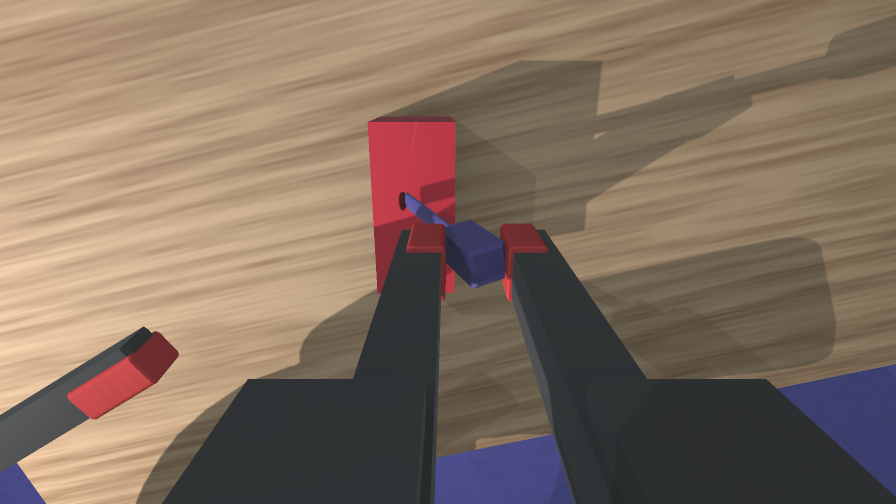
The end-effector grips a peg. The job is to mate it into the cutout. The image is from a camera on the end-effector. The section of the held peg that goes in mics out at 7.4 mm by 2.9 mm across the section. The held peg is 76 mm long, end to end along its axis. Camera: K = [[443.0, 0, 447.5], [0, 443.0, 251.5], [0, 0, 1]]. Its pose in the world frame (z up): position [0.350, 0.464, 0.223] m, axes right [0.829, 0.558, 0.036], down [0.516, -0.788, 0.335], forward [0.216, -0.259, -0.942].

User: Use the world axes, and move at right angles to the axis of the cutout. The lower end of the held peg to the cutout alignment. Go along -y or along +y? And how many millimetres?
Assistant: 1.9 mm -y
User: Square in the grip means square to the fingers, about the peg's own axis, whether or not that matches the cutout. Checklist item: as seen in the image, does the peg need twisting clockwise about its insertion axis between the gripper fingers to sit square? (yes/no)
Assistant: Yes
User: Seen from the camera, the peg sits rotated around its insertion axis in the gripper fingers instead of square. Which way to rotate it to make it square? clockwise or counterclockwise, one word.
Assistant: clockwise
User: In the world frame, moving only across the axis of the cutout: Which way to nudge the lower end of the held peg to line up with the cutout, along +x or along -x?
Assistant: -x
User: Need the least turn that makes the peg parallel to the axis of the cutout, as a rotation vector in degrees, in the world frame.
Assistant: [10, -15, 0]
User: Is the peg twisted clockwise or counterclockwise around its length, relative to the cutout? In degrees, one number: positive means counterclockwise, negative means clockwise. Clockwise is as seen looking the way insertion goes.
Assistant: 10.6
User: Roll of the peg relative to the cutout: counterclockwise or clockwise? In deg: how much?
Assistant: 10.6° counterclockwise
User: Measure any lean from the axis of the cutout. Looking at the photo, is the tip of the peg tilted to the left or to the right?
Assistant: To the left.
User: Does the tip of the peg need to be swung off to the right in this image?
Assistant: Yes.
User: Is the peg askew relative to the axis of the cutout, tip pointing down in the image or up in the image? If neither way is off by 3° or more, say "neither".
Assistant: neither
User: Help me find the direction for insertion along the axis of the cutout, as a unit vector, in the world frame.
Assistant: [0.00, 0.00, -1.00]
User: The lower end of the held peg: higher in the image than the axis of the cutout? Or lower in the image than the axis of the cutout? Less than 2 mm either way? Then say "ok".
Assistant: ok
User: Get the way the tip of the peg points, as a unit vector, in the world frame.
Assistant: [-0.27, -0.17, -0.95]
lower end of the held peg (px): (408, 201)
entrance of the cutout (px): (403, 201)
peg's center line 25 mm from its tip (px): (427, 216)
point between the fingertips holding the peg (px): (472, 247)
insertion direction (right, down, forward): [-0.04, -0.33, 0.94]
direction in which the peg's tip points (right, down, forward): [-0.35, -0.32, 0.88]
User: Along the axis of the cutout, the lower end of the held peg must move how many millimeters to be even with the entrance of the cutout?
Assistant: Can't tell exactly from nearly end-on: probably 0 to 12 mm. A look from the side would settle it.
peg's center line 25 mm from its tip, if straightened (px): (405, 217)
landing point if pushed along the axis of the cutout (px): (408, 199)
